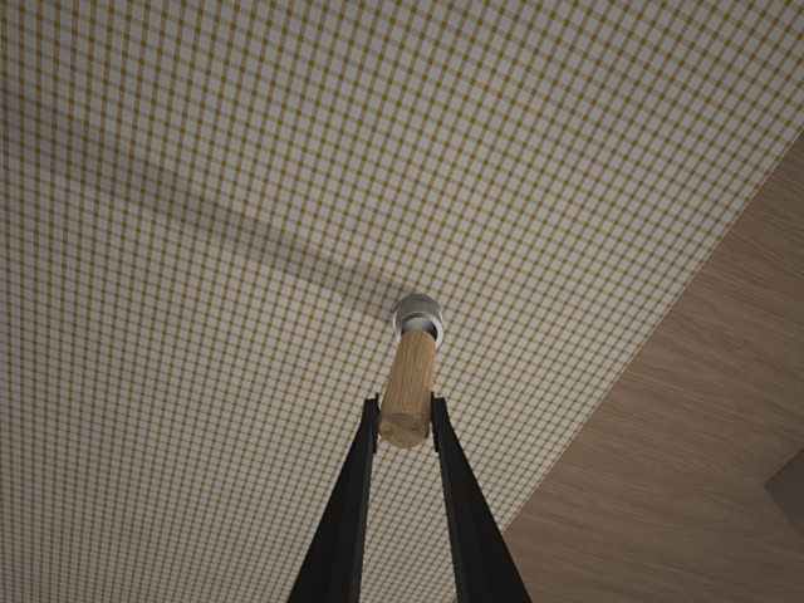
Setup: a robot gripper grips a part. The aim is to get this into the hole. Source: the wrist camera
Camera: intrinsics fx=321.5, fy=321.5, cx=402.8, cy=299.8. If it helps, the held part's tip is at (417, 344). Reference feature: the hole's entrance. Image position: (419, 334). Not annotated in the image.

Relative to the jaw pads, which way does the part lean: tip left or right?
Right

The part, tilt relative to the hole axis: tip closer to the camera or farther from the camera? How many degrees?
0°

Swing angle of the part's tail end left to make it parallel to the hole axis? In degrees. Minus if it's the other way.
-8

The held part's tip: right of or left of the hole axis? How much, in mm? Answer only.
1.9 mm left

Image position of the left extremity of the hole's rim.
(401, 336)

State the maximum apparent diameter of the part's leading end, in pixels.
30

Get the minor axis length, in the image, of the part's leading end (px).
26

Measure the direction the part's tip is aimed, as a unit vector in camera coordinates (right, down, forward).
[0.13, -0.36, 0.92]

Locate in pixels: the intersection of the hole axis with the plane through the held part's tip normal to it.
(420, 342)

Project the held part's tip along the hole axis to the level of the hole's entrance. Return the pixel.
(416, 335)

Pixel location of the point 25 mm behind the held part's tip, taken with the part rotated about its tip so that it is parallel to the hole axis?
(419, 364)
